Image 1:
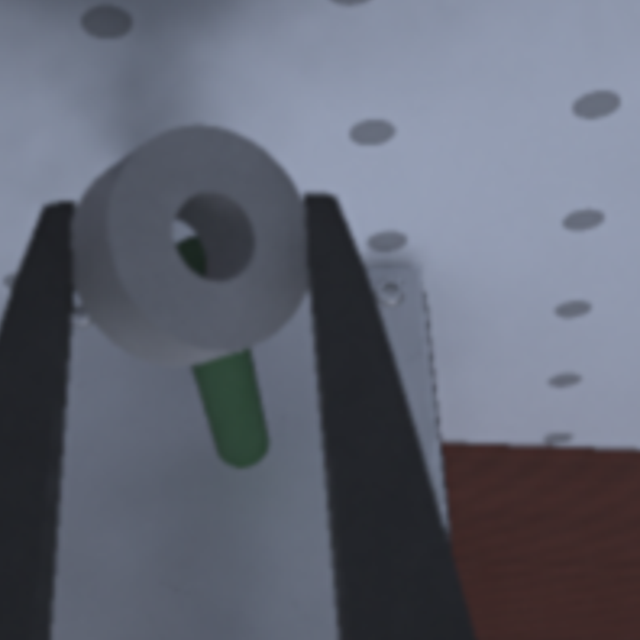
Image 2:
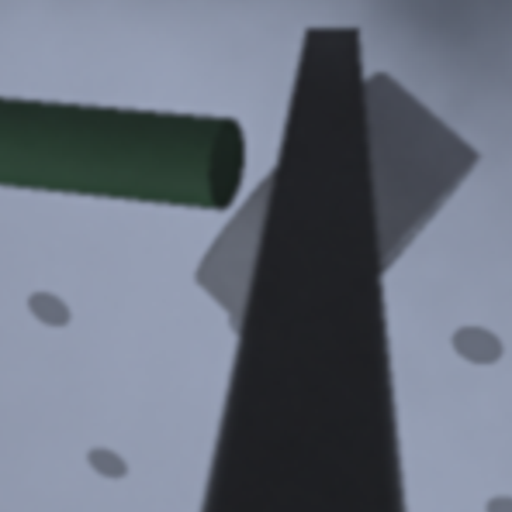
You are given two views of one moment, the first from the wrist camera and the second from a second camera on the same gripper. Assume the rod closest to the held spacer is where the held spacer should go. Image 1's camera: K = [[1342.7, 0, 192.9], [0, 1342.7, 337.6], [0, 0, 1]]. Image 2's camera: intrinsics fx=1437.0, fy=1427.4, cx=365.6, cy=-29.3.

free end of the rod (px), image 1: (197, 265)
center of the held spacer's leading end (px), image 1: (168, 259)
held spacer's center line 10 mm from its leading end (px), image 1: (208, 239)
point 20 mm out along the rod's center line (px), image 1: (174, 174)
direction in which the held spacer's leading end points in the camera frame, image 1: [-0.45, 0.16, 0.88]
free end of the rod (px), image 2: (227, 164)
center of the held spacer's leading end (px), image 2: (291, 175)
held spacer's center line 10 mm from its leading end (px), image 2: (375, 251)
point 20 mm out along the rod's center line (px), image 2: (435, 185)
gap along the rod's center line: 8.0 mm
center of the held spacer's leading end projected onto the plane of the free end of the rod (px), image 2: (209, 166)
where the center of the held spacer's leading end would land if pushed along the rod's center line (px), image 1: (177, 292)
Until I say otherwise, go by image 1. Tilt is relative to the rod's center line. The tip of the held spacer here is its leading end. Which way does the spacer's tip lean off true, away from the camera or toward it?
Away
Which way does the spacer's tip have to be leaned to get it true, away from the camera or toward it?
Toward
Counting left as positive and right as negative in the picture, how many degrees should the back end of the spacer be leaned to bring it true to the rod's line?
29°
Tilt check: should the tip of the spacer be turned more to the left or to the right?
right
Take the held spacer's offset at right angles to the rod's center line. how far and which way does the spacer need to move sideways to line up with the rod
3.2 mm right
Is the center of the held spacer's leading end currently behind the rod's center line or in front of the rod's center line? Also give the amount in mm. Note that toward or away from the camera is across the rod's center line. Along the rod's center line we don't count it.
in front, 2.9 mm
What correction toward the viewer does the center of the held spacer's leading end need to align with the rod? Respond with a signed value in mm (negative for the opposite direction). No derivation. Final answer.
-2.9
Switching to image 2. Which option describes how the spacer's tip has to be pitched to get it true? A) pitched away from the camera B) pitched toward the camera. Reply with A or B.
A
